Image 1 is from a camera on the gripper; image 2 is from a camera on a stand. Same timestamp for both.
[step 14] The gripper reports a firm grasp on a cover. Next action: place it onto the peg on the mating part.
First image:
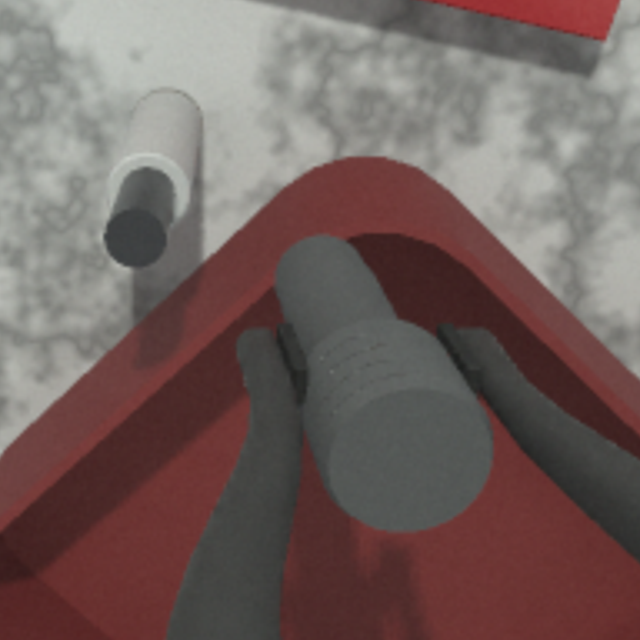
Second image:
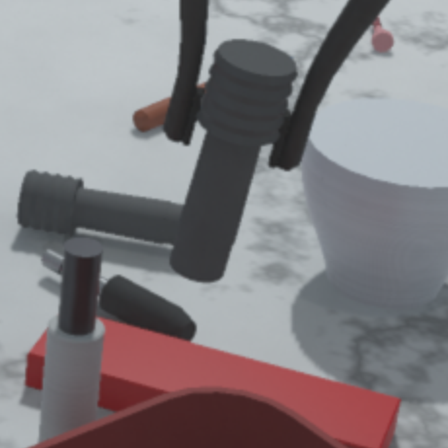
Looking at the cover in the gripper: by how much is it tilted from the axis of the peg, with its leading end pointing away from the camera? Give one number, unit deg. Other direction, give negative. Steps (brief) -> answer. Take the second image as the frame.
Leading end at [196, 268]
50 mm back along its center line: [244, 100]
If it were straight, that would be at [217, 95]
The difference has a component of 0.6 px towards the camera
At about 1.7 px/mm, that's 0.6 / 1.7 = 0.4 mm
Its tail end leans asin(0.4 / 50) = 0° that way
=> 0
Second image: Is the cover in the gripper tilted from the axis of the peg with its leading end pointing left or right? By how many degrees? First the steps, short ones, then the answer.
Leading end at [196, 268]
50 mm back along its center line: [244, 100]
If it were straight, that would be at [217, 95]
The difference has a component of 27.4 px right
At about 4.08 px/mm, that's 27.4 / 4.08 = 6.7 mm
Its tail end leans asin(6.7 / 50) = 8° that way, so its leading end points left
=> left, 8°
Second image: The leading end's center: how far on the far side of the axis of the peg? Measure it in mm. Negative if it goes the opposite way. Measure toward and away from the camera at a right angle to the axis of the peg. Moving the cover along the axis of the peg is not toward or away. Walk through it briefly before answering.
The second image: leading end at [196, 268], peg at [83, 246]
The first image: leading end at [319, 277], peg at [135, 238]
Let g be the gap along the axis, d the offset away from the second image's camera, and s the offset to the right in the second image
s ≈ 30.0 mm
In the second image it looks -2.7 mm out along the axis: 0.87 g + 0.5 d - 0.02 s = -2.7
In the first image it looks -1.9 mm out along the axis: 0.34 g - 0.9 d - 0.29 s = -1.9
Solving: g = 1.6 mm, d = -7.0 mm
=> -7.0
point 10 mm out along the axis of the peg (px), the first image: [129, 259]
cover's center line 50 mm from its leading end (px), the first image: [387, 416]
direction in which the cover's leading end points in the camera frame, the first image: [0.00, -0.37, 0.93]
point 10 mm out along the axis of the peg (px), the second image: [86, 214]
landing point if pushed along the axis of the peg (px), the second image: [195, 272]
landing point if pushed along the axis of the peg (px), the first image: [318, 274]
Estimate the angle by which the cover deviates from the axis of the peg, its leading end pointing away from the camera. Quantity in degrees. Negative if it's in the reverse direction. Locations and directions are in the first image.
0
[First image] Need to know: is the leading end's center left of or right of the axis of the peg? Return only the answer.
right
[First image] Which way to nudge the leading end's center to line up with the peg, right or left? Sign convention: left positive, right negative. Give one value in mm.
+30.5
